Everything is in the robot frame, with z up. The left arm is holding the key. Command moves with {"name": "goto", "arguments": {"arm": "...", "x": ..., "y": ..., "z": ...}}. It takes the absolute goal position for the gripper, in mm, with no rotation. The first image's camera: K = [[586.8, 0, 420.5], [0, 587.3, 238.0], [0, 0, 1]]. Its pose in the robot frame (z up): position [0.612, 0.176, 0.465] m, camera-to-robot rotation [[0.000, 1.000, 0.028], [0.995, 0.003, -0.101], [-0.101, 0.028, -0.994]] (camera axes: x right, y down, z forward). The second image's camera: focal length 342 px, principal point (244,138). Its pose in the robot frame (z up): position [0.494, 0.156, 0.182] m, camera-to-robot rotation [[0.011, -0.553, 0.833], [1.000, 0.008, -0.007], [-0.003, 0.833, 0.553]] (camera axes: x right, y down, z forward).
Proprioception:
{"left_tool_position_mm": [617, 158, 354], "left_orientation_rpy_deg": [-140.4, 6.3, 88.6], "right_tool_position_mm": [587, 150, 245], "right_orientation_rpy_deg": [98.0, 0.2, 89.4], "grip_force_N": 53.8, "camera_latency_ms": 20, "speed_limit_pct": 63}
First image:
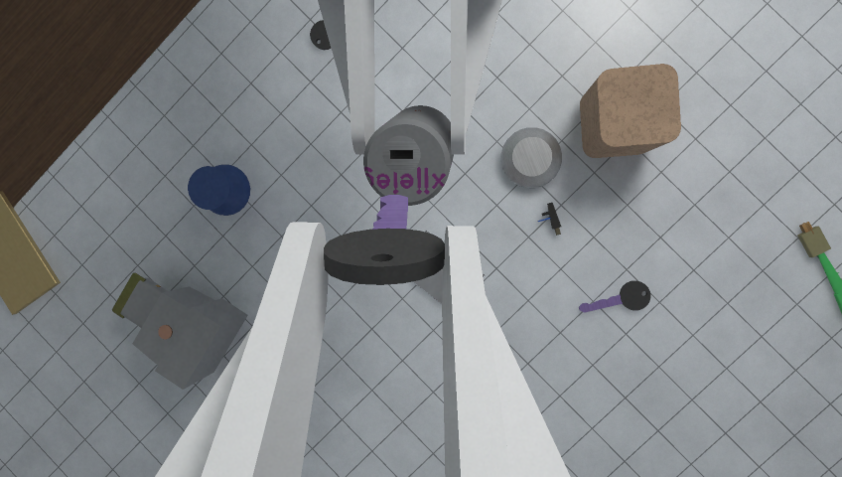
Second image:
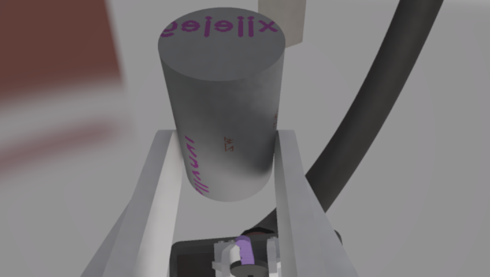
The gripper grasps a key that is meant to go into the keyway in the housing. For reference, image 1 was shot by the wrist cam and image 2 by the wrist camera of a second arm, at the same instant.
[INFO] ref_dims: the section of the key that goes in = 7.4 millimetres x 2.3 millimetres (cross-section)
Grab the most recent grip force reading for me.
53.8 N
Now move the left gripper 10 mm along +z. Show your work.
Now at [617, 158, 354]
Move by [0, 0, 10]
x: 617 + 0 = 617
y: 158 + 0 = 158
z: 354 + 10 = 364
=> {"name": "goto", "arguments": {"arm": "left", "x": 617, "y": 158, "z": 364}}
